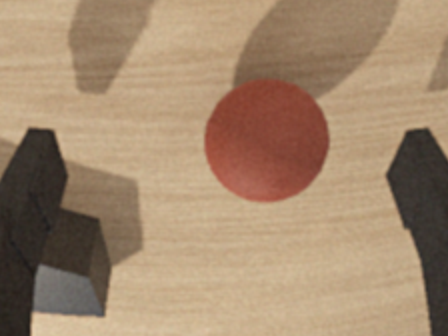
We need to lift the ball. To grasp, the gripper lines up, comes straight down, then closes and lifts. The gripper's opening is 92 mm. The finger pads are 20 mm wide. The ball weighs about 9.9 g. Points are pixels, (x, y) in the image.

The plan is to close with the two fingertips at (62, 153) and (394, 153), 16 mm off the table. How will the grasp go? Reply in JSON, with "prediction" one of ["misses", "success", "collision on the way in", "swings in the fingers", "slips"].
{"prediction": "success"}
